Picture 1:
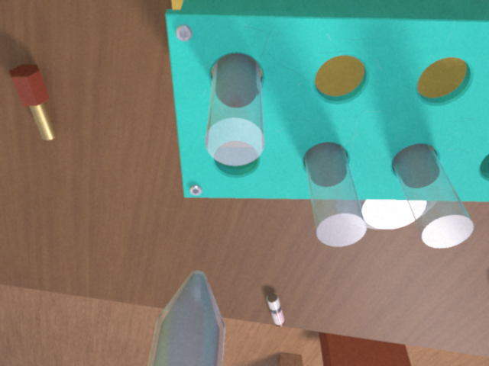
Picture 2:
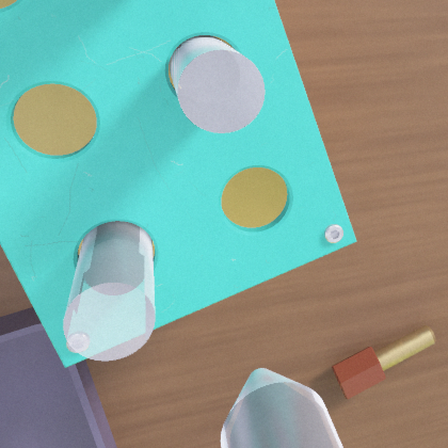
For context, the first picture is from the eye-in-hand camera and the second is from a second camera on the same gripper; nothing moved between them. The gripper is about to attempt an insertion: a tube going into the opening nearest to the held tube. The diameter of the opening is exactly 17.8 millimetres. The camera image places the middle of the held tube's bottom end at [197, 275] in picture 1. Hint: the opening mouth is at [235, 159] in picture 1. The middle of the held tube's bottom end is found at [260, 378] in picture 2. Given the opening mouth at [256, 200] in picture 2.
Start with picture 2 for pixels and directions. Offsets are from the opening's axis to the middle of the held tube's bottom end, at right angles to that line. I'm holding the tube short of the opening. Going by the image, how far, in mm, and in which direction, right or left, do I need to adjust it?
12.8 mm, right
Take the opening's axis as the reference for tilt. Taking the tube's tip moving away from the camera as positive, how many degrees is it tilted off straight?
-2°
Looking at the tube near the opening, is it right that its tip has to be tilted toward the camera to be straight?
No
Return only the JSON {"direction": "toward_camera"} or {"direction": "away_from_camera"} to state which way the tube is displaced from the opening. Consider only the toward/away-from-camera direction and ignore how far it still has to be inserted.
{"direction": "away_from_camera"}
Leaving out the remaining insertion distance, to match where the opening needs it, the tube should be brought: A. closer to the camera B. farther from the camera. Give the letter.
A
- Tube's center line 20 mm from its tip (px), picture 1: [188, 345]
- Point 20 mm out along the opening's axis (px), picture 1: [235, 193]
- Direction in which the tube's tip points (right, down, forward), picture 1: [0.03, -0.66, 0.75]
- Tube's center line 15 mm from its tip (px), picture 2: [275, 430]
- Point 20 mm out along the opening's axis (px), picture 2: [269, 224]
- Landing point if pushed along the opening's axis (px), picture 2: [222, 250]
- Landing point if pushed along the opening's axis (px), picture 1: [211, 133]
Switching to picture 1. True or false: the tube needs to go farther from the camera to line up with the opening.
True
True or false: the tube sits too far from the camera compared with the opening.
False
